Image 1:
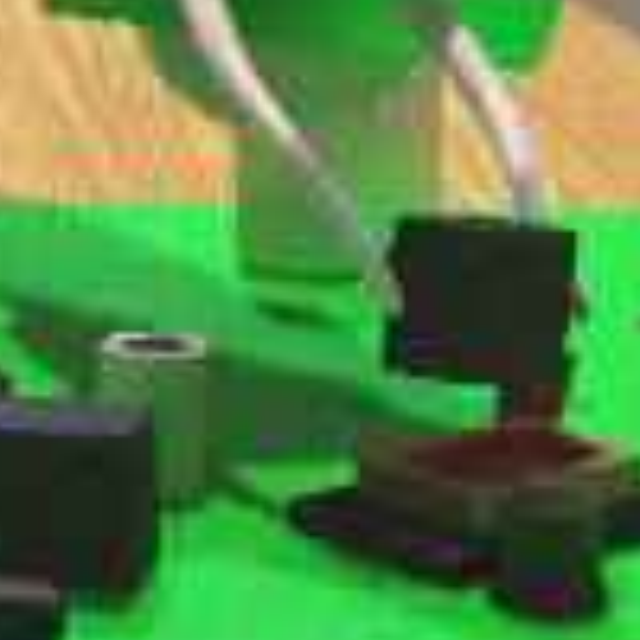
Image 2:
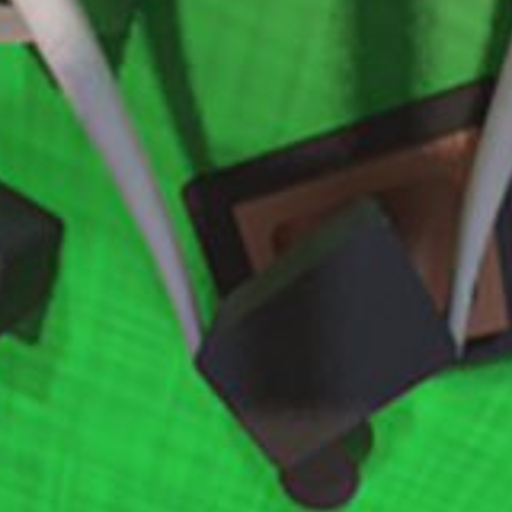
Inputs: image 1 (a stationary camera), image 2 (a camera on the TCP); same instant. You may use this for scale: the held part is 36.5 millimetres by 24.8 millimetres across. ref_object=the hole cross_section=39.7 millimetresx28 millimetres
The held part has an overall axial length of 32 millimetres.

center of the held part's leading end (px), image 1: (472, 376)
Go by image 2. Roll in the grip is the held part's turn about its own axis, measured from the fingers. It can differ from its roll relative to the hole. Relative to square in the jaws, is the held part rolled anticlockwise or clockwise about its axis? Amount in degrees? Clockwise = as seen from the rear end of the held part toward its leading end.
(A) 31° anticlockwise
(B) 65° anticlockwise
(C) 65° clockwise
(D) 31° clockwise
A
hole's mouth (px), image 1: (503, 454)
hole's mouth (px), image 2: (374, 269)
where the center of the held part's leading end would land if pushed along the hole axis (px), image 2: (334, 278)
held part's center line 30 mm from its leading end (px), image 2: (325, 354)
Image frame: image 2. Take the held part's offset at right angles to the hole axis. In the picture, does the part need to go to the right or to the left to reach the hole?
It needs to go to the right.
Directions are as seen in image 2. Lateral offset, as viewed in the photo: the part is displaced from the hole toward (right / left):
Left
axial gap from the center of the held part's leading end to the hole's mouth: 18 mm
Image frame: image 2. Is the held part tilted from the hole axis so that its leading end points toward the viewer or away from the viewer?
away
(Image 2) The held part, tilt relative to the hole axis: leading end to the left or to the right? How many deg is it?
left, 6°
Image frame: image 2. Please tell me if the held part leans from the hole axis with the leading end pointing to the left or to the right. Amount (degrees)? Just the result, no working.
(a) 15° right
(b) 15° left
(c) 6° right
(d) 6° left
d
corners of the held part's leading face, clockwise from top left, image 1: (378, 369), (468, 365), (561, 382), (475, 388)
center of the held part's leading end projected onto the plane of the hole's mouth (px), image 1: (471, 460)
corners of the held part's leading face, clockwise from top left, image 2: (215, 310), (366, 194), (431, 305), (286, 404)
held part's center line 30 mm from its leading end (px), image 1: (487, 232)
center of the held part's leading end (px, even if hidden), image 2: (323, 308)
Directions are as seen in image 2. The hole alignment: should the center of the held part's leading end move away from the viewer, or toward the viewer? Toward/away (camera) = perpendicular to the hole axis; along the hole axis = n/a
toward
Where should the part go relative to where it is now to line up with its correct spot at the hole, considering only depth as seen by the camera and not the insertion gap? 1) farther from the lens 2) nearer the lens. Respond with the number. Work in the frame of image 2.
2
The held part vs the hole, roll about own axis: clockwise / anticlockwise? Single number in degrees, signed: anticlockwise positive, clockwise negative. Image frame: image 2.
+18
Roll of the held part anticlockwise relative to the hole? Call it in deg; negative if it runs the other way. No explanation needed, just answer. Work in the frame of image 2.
+18
